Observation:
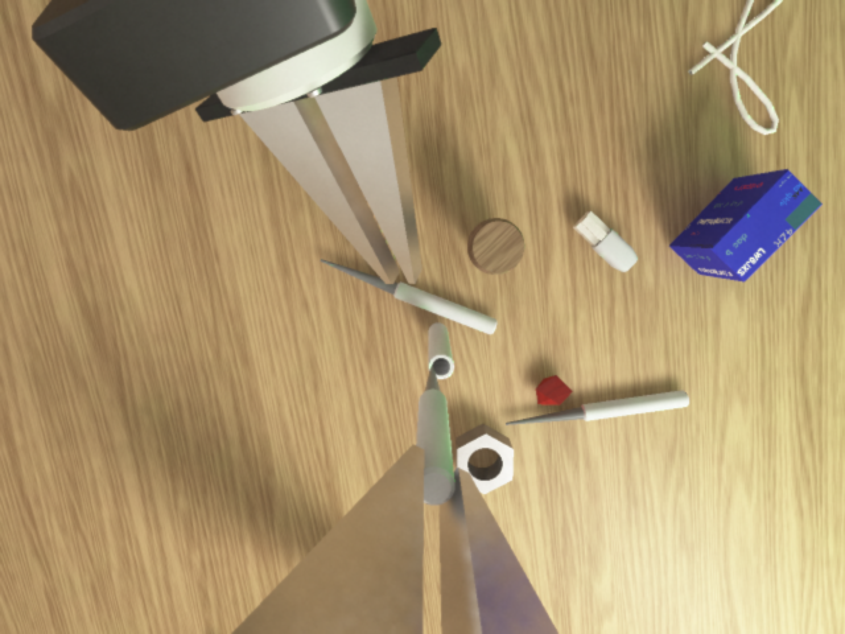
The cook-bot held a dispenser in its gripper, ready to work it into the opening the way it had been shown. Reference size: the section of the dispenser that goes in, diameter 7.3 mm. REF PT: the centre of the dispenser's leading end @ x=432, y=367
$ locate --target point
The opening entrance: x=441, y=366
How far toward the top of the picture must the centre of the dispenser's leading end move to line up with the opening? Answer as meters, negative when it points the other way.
-0.0004

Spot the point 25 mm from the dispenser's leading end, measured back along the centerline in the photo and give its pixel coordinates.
x=432, y=384

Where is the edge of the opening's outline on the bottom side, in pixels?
x=441, y=375

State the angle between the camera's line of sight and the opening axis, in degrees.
15

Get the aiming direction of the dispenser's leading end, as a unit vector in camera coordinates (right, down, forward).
[0.01, -0.16, 0.99]

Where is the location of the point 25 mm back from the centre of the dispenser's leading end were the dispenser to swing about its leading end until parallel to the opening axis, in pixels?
x=432, y=384

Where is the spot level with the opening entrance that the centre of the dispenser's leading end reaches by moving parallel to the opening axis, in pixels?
x=432, y=365

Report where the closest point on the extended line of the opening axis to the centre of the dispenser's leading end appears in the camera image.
x=441, y=368
